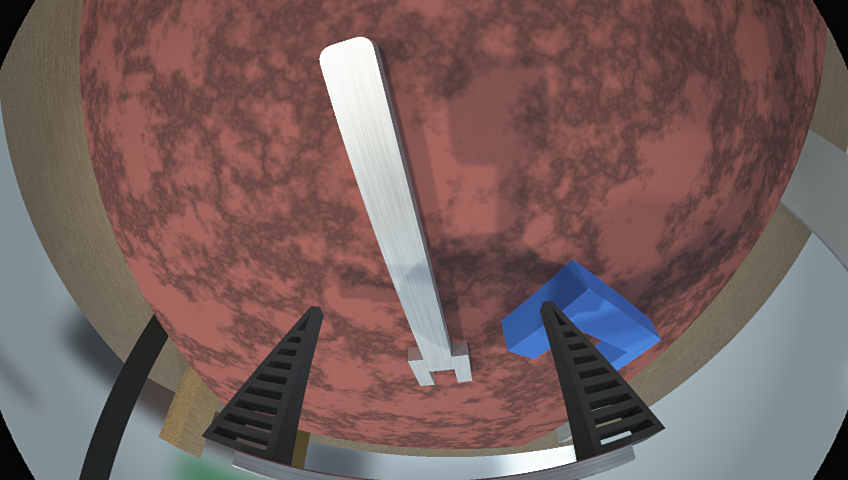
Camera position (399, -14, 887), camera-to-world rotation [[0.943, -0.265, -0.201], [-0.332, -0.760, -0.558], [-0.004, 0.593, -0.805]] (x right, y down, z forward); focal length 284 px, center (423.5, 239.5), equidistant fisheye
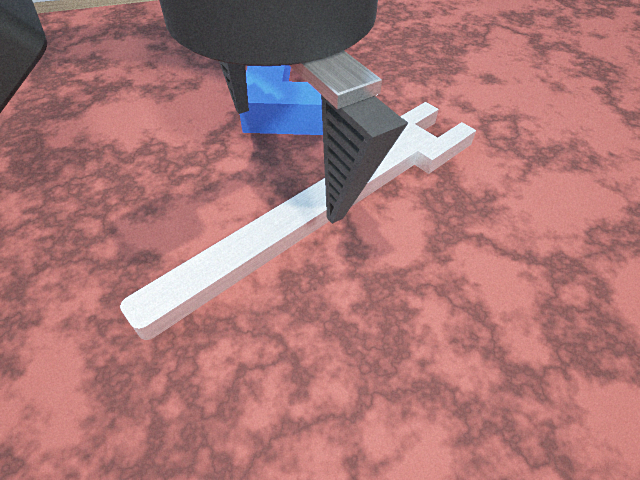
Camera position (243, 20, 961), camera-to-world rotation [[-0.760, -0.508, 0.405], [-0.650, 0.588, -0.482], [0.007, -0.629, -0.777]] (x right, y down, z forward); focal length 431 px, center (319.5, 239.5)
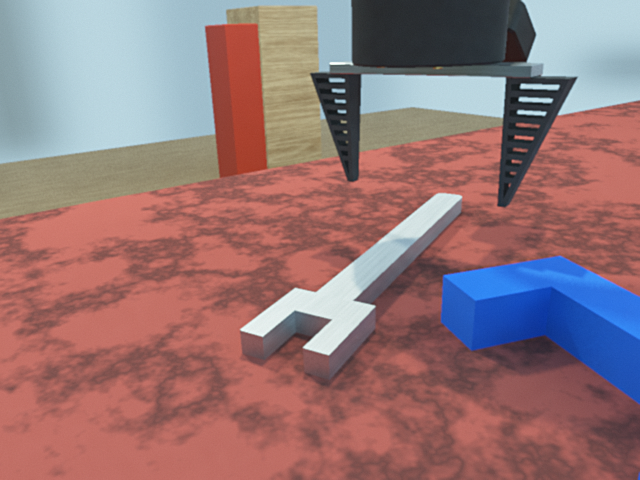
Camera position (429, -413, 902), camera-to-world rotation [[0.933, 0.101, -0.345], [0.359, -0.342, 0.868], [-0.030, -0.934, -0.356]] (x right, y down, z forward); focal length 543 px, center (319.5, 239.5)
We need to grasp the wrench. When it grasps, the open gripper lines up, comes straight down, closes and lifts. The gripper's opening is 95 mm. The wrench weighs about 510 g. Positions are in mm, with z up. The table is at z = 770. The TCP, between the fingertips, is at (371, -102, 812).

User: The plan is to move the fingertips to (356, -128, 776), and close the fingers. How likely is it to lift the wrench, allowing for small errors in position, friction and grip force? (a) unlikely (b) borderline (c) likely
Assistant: c
